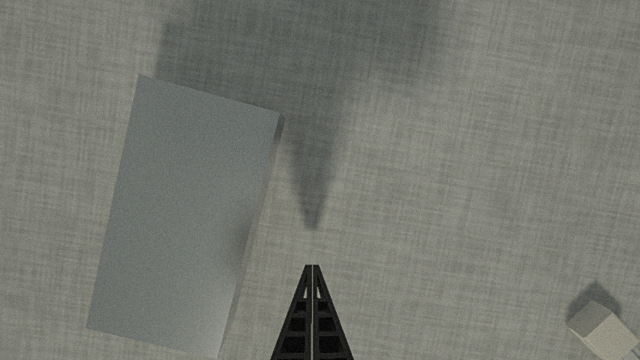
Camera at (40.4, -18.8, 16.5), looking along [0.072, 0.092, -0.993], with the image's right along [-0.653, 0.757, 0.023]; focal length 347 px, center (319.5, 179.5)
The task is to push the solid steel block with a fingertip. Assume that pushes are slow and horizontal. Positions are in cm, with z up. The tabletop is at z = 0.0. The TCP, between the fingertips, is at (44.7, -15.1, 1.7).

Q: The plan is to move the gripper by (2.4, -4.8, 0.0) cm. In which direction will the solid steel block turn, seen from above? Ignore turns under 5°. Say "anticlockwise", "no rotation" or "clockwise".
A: clockwise

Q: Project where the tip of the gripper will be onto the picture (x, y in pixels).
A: (191, 241)
